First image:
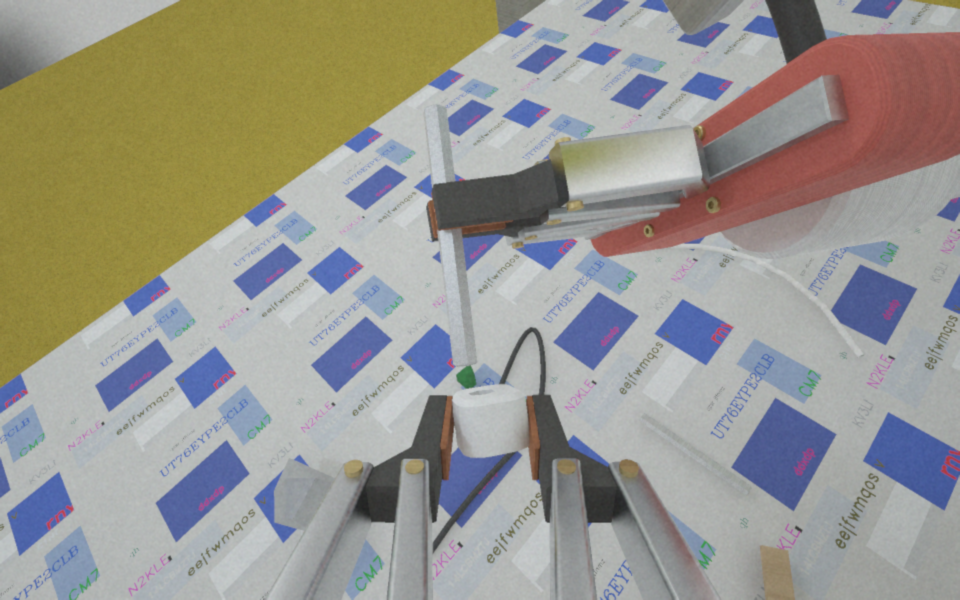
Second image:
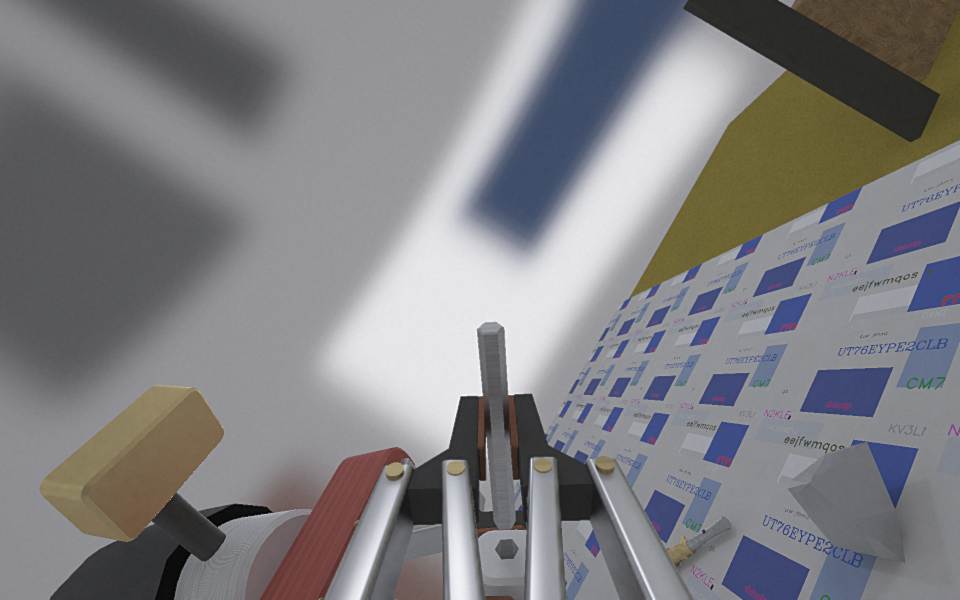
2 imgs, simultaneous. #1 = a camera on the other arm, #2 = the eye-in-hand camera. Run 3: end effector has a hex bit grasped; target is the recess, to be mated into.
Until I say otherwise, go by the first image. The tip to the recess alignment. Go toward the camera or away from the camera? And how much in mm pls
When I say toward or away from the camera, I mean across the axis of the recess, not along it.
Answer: 0.9 mm away
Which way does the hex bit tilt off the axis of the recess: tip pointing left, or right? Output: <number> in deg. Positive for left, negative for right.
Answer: 0
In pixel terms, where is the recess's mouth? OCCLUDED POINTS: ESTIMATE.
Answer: (481, 392)
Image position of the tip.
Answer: (465, 364)
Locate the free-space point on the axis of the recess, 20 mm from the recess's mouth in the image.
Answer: (473, 328)
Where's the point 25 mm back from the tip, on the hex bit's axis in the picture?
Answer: (455, 284)
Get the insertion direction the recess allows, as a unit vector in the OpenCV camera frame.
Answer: [0.12, 0.99, -0.04]
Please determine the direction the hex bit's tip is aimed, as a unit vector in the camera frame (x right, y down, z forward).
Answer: [0.12, 0.99, -0.03]
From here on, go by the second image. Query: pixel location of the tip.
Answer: (504, 521)
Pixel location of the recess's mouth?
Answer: (506, 549)
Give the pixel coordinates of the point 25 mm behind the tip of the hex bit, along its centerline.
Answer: (501, 471)
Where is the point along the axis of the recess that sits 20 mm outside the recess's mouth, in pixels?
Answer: (504, 510)
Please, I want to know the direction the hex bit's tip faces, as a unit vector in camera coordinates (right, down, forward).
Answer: [0.07, 0.90, 0.43]
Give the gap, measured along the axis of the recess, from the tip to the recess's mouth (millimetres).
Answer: 9.1
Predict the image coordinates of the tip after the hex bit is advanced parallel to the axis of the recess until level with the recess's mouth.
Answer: (506, 538)
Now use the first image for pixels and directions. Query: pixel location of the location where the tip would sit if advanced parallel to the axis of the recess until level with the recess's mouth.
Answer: (469, 394)
